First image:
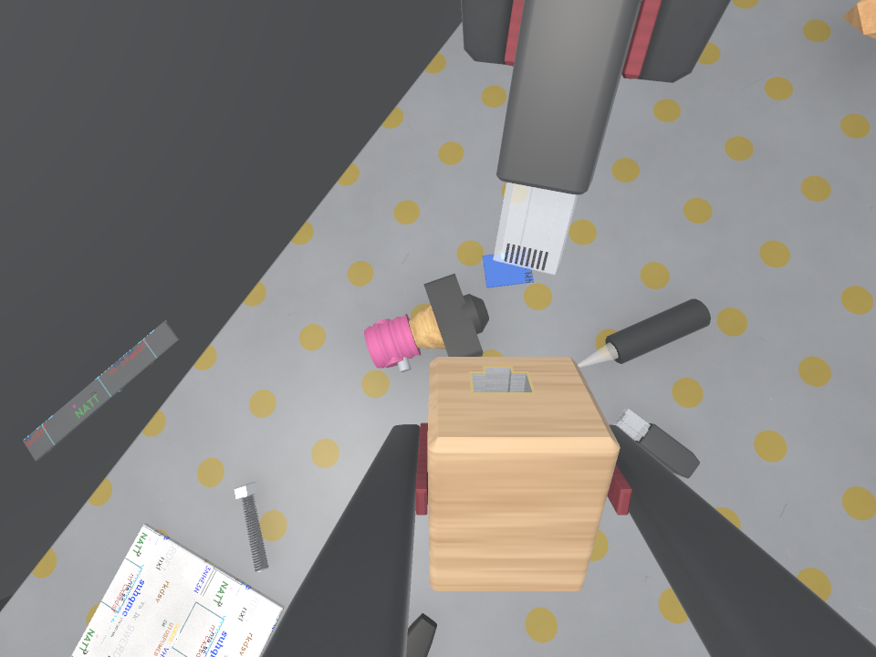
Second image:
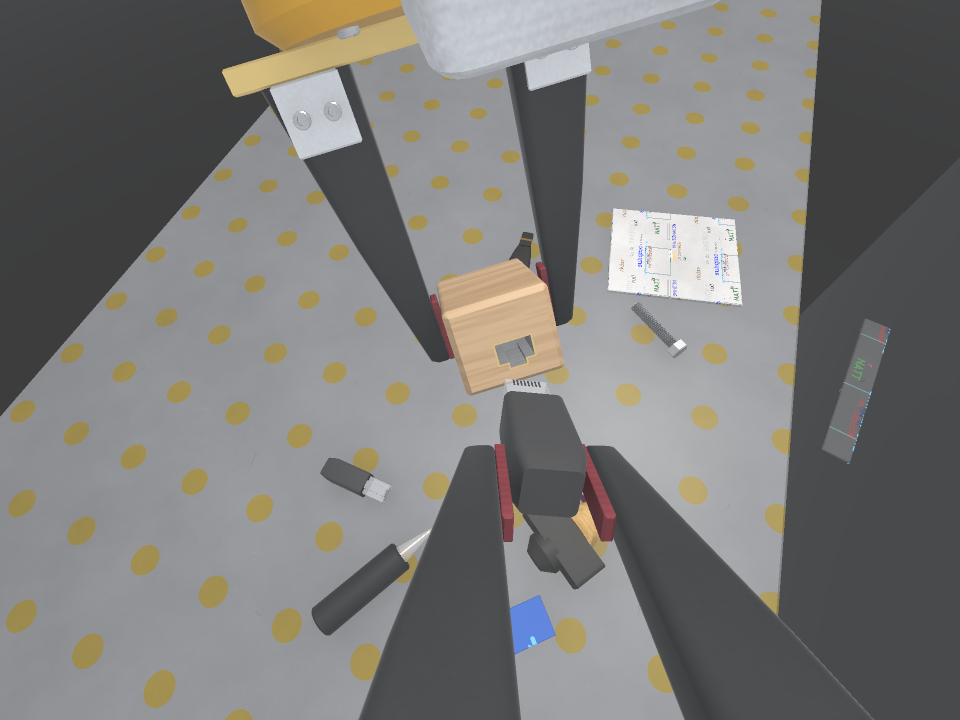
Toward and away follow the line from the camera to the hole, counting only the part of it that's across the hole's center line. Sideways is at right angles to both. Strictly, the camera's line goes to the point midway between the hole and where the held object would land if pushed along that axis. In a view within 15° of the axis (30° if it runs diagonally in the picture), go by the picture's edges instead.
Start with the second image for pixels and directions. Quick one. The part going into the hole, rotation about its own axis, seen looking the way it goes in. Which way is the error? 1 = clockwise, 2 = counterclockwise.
1

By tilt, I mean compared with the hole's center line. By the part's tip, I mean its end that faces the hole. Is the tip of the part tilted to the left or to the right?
The tip is tilted to the right.

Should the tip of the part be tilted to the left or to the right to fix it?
The tip should be tilted to the left.

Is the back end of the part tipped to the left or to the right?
left

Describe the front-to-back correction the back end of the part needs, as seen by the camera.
Leaning away from the camera

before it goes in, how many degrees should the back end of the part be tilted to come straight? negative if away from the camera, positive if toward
-4°

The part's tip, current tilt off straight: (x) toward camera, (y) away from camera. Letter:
y

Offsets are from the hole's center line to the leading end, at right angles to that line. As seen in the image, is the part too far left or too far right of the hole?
Too far left

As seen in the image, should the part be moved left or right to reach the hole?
Right
